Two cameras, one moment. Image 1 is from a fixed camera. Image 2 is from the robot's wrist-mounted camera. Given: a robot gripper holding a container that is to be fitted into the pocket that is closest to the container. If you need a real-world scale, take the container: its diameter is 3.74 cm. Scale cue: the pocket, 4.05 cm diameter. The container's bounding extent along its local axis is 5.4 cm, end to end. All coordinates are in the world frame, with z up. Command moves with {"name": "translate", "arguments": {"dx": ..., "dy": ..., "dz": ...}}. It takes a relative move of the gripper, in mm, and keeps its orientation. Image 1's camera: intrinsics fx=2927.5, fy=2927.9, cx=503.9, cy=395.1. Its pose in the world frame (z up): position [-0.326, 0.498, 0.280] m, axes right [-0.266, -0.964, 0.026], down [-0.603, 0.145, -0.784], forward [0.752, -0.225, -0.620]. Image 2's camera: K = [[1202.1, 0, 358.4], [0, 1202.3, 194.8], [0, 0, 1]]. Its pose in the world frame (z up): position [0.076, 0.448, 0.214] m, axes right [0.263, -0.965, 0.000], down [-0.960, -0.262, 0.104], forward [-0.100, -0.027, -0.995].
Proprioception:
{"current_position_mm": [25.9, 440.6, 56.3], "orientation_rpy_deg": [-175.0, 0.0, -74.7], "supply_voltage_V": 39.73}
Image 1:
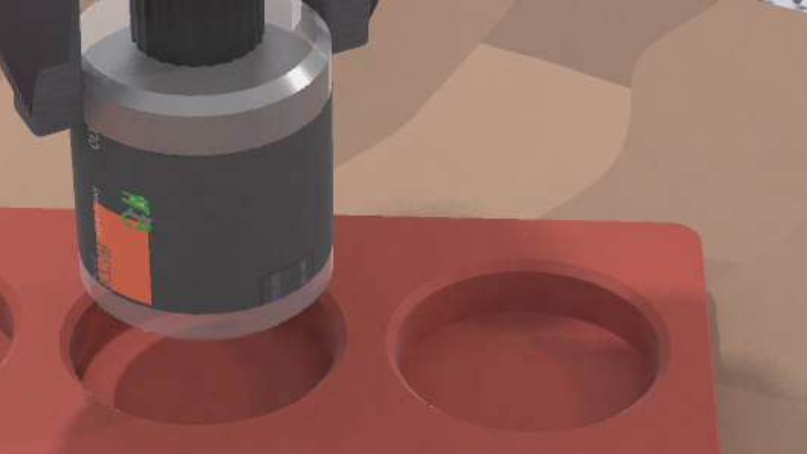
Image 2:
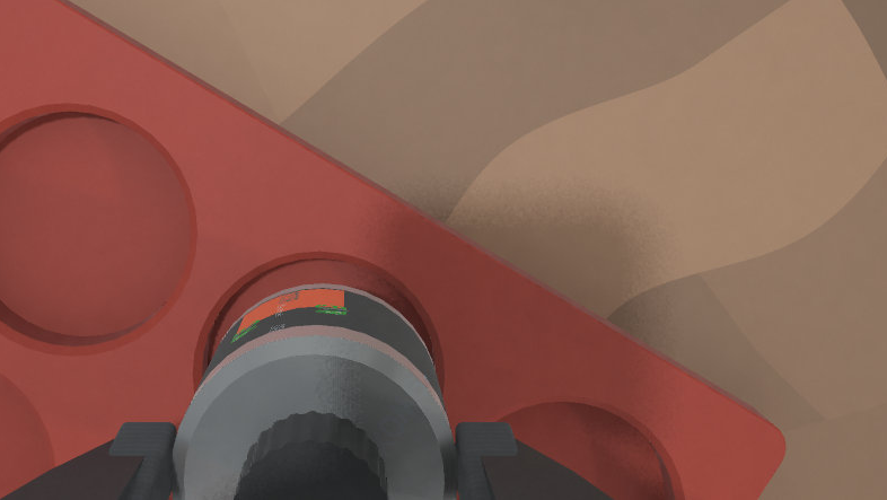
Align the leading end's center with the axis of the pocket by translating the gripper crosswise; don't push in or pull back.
{"name": "translate", "arguments": {"dx": -0.1, "dy": 1.0, "dz": 0.0}}
